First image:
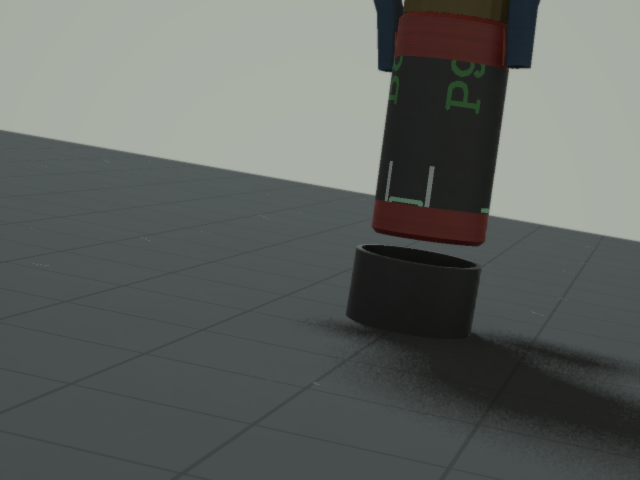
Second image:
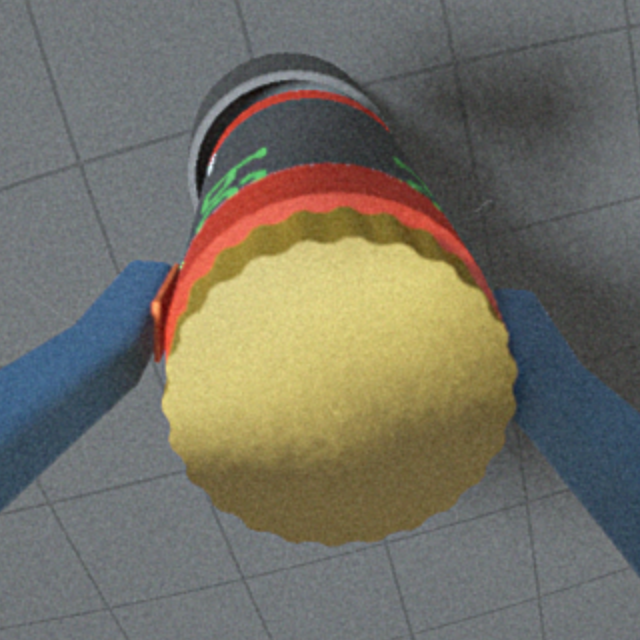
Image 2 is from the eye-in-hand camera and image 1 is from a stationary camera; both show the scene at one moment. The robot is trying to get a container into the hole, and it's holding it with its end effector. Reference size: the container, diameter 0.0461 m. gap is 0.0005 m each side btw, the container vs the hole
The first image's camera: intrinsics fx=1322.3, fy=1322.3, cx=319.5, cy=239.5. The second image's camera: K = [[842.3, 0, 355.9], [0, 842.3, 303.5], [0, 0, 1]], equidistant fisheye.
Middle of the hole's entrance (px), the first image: [419, 256]
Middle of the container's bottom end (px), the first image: [427, 238]
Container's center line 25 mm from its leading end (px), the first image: [435, 177]
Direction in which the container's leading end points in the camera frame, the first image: [-0.13, 0.99, 0.06]
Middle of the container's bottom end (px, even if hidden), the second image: [306, 186]
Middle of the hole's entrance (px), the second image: [293, 175]
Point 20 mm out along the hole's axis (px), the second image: [300, 202]
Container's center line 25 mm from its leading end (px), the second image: [312, 219]
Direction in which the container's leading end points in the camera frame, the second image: [-0.10, -0.40, 0.91]
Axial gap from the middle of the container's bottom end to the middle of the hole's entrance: 8 mm
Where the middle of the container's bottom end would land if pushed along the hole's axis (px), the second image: [304, 177]
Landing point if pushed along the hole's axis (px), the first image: [424, 257]
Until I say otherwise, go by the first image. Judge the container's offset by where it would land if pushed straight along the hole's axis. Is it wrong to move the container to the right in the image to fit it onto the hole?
Yes
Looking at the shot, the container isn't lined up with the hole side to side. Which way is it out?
Right
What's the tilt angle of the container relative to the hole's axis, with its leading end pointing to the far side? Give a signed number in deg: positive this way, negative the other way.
-3
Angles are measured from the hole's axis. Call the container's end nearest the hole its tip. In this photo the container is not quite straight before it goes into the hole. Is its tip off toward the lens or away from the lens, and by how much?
Toward the lens, 3°
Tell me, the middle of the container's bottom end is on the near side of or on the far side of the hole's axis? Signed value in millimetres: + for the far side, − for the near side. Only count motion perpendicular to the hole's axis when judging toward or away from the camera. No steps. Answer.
-1
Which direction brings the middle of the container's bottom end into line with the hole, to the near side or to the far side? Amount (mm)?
1 mm to the far side
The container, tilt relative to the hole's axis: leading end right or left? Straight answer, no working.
Right
